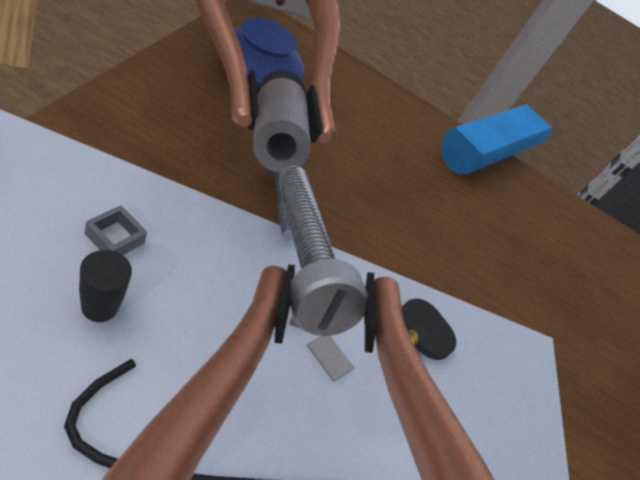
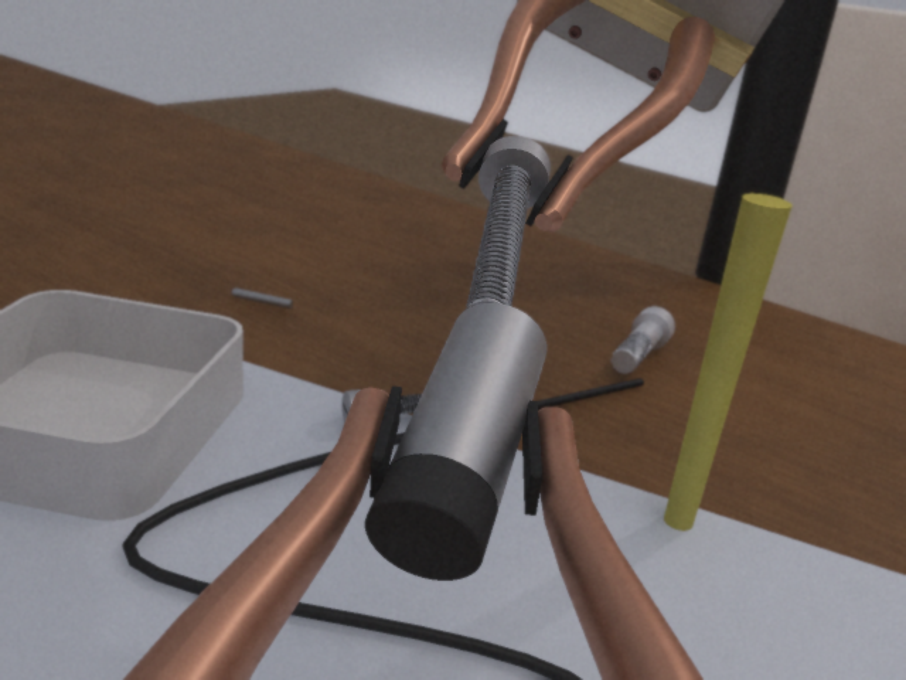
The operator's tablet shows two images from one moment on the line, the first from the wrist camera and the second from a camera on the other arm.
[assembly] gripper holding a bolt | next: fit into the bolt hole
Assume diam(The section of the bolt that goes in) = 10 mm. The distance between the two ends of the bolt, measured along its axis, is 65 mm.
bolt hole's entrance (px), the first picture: [281, 146]
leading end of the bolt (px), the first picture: [293, 178]
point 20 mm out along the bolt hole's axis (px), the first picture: [281, 174]
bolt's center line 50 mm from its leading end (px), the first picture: [320, 271]
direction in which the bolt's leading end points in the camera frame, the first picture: [-0.18, -0.57, 0.80]
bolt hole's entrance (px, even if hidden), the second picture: [499, 342]
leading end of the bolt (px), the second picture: [486, 317]
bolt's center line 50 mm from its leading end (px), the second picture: [510, 194]
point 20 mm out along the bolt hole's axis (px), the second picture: [520, 286]
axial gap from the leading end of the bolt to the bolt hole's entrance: 12 mm
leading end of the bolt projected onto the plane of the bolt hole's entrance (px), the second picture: [472, 351]
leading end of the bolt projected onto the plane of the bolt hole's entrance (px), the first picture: [292, 161]
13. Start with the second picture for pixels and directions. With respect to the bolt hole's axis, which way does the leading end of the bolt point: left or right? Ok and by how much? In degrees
right, 8°
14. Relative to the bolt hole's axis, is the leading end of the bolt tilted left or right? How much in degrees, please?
right, 8°
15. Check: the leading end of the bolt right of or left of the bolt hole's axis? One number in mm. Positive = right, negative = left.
-4
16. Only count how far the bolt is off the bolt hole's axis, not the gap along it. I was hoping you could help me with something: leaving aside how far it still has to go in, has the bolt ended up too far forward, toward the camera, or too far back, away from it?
back
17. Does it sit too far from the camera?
Yes.
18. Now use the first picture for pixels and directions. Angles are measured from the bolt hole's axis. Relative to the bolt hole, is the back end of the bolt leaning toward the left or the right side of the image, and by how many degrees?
Toward the right side, 8 degrees
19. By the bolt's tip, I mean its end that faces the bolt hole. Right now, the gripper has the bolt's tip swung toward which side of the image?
Left
